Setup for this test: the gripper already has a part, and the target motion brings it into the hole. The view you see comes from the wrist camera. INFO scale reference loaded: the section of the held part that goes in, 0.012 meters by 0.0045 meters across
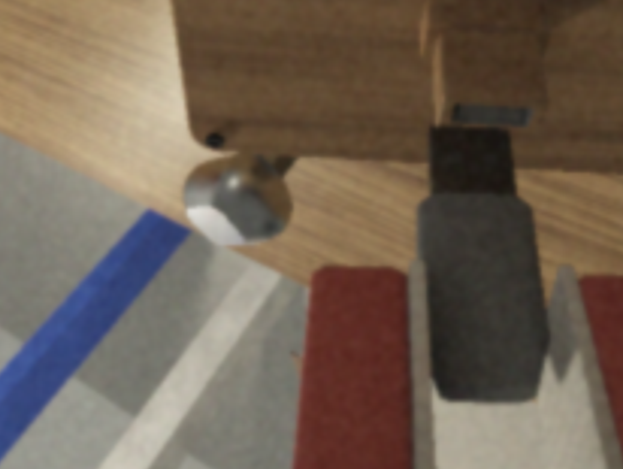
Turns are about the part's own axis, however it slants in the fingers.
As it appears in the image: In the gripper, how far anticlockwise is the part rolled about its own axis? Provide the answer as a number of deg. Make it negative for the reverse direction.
1
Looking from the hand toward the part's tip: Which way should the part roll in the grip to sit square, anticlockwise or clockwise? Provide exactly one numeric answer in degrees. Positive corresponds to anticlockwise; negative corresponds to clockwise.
-1
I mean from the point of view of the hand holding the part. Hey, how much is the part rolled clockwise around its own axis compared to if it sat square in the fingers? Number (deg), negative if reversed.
-1
